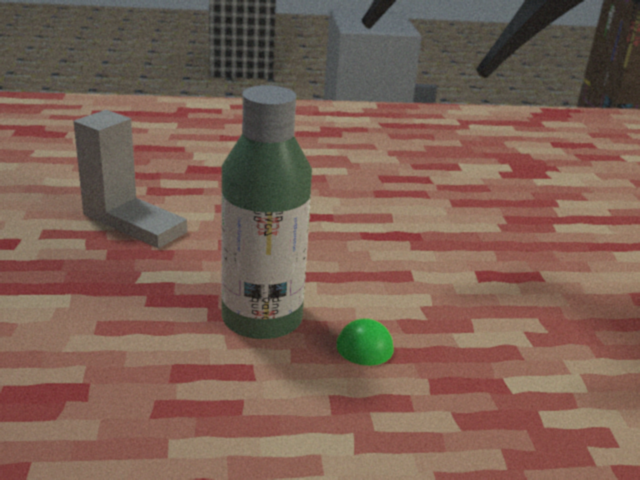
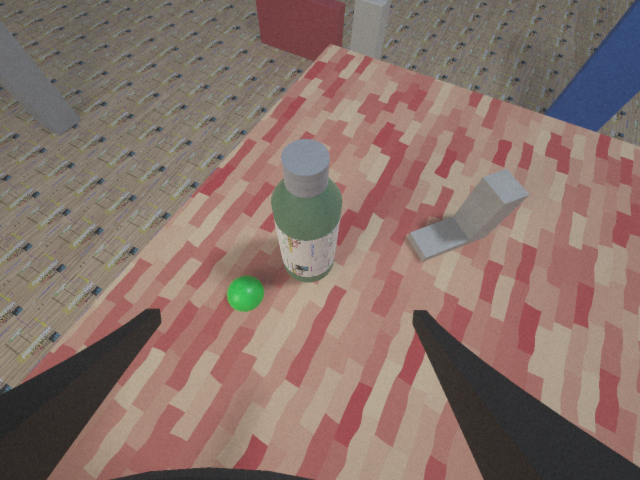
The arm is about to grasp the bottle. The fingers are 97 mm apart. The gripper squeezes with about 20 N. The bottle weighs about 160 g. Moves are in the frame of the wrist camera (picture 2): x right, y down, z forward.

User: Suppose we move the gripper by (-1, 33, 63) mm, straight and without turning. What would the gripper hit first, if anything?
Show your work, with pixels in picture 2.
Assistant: Path of the gripper's tip: (287, 315) to (296, 345)
Height above the table: 157 mm to 86 mm
Nothing is in the way.
Answer: Nothing

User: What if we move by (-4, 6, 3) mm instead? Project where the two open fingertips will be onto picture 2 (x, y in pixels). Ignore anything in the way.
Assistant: (155, 327) and (401, 328)

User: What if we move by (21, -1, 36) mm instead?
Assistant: (240, 295) and (433, 296)
